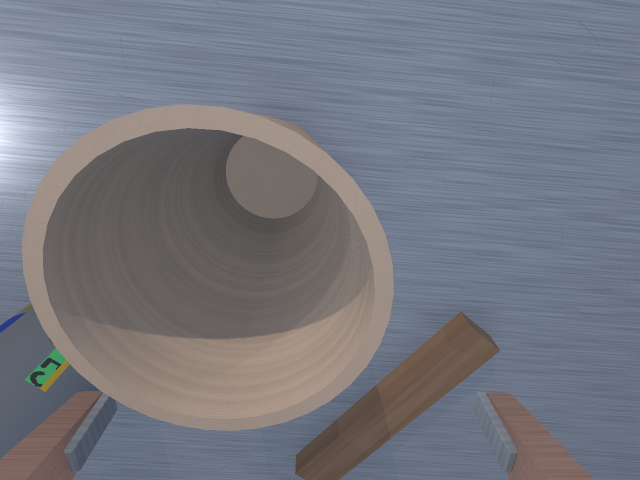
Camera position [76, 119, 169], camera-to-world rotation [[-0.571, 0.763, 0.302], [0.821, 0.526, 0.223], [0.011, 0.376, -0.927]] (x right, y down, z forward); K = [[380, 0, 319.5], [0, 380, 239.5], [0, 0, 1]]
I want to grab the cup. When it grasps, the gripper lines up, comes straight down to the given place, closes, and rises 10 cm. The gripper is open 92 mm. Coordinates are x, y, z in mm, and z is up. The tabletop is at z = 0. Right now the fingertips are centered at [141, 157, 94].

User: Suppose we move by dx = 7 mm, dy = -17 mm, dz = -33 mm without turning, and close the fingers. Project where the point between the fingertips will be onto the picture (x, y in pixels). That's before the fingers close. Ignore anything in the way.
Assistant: [247, 314]

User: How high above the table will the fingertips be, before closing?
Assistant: 61 mm

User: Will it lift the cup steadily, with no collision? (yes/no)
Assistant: no

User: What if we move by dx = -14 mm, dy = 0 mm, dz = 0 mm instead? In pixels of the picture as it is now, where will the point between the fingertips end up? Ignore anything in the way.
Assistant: [329, 362]

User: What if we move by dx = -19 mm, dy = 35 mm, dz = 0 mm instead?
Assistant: [449, 411]

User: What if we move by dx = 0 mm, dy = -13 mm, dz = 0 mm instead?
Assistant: [254, 378]

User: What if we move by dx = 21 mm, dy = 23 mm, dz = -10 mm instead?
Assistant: [321, 450]

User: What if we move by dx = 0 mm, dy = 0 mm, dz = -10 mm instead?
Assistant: [298, 373]
